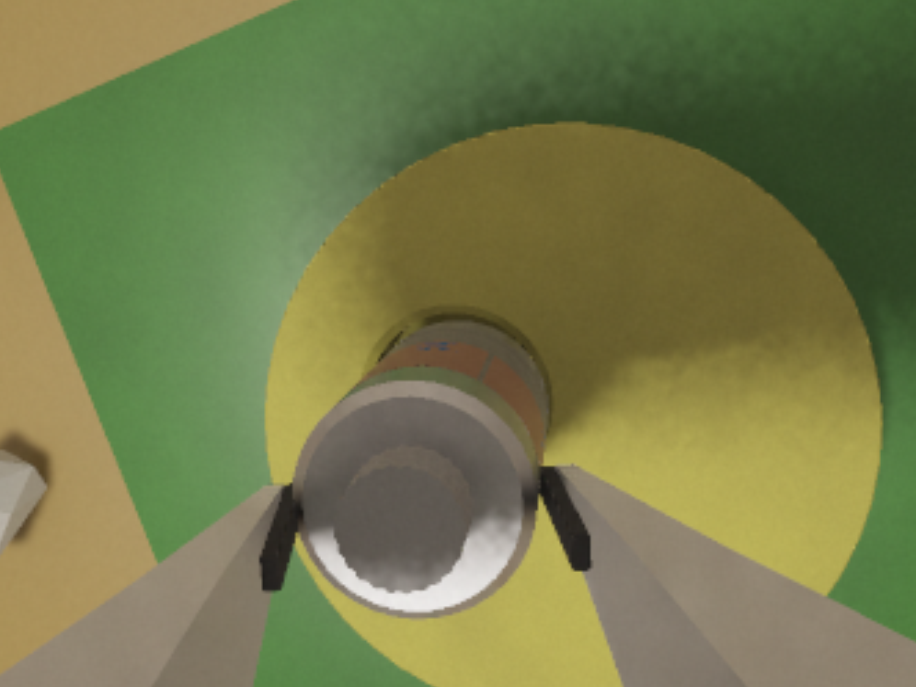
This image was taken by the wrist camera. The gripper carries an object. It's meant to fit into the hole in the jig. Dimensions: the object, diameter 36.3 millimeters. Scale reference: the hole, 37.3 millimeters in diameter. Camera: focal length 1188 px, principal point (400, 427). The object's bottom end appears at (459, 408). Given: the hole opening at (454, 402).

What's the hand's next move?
Swing the object's back end 3 deg to the left, pivoting on its leading end. Shift the object 2.1 mm to the left. Then push it straight in.
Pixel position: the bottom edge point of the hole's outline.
(453, 488)
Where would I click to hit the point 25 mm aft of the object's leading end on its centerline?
(446, 434)
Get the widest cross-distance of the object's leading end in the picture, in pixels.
158
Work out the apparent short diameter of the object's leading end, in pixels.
153
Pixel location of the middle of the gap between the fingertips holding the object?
(420, 488)
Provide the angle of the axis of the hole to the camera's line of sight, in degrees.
14
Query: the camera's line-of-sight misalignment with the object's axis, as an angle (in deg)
13
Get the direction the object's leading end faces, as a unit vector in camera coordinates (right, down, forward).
[0.14, -0.21, 0.97]
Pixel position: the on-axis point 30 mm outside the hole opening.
(428, 433)
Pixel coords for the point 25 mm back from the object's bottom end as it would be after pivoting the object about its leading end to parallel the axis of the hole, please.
(438, 434)
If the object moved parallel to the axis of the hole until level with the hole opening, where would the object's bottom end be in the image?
(463, 402)
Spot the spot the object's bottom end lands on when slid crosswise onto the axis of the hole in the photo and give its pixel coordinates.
(449, 408)
